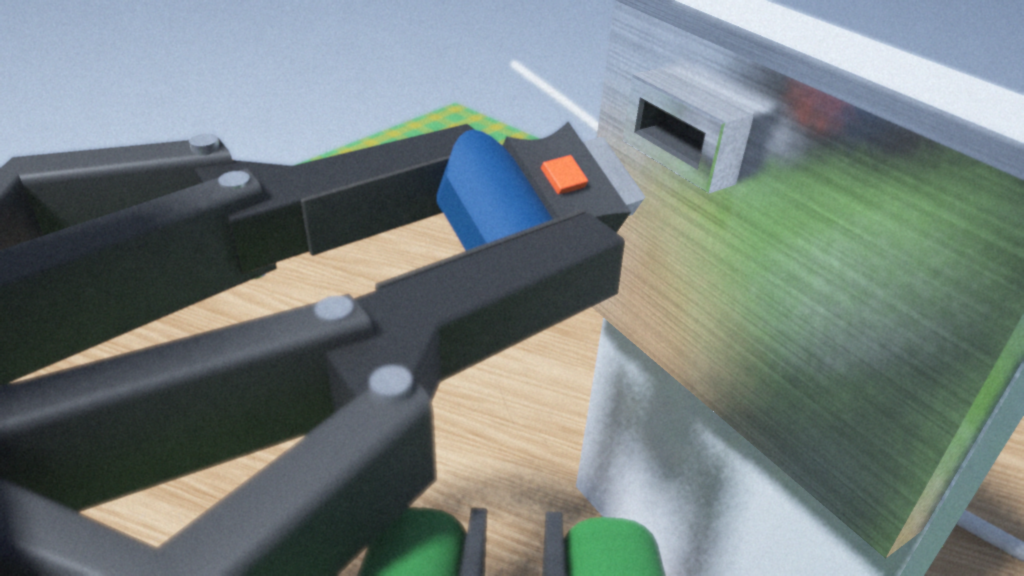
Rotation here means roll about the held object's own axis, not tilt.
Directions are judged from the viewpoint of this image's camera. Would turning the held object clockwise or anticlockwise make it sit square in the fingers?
Anticlockwise
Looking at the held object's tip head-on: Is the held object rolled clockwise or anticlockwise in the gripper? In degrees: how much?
Anticlockwise, 25°
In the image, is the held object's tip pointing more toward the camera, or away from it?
Away
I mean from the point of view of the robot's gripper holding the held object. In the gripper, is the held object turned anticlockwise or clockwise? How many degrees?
Clockwise, 25°
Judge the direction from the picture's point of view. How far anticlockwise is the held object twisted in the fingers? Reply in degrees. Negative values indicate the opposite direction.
-25
